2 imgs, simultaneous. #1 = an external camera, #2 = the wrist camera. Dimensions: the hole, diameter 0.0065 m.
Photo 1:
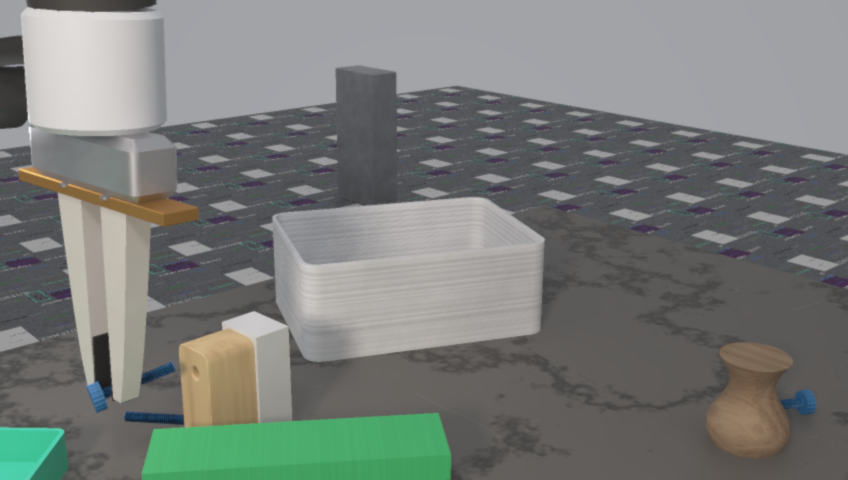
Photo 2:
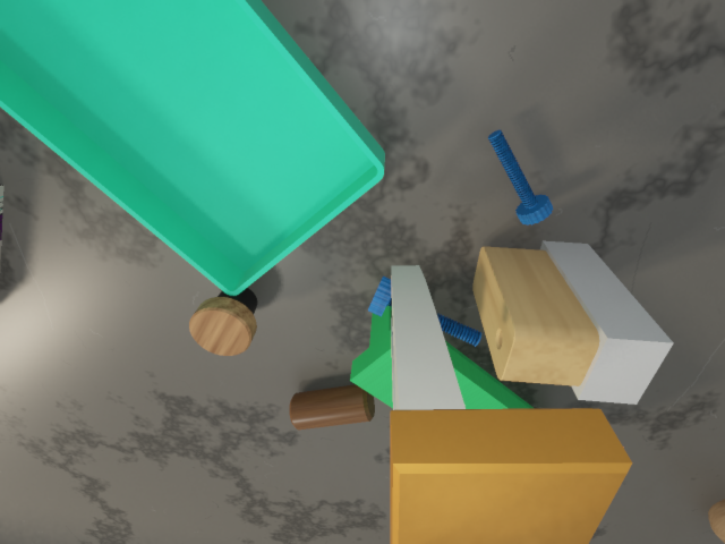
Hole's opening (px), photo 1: (195, 373)
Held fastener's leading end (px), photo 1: (173, 366)
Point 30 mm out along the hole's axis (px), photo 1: (143, 392)
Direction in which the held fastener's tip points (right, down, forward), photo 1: [0.85, -0.33, 0.40]
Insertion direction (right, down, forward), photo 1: [0.69, -0.22, 0.69]
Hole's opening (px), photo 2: (499, 338)
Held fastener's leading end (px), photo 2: (478, 339)
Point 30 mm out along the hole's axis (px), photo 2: (422, 333)
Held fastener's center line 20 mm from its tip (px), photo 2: (429, 317)
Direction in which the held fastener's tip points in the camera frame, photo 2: [0.91, 0.40, -0.05]
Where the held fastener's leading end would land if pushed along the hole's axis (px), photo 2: (504, 341)
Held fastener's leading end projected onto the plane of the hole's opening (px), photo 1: (190, 360)
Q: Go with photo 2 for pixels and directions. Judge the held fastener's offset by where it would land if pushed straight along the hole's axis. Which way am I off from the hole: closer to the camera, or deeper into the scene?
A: Closer to the camera.
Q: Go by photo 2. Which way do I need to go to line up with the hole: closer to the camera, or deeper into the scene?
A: Deeper into the scene.
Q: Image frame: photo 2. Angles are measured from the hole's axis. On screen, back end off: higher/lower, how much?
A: Higher, 20°
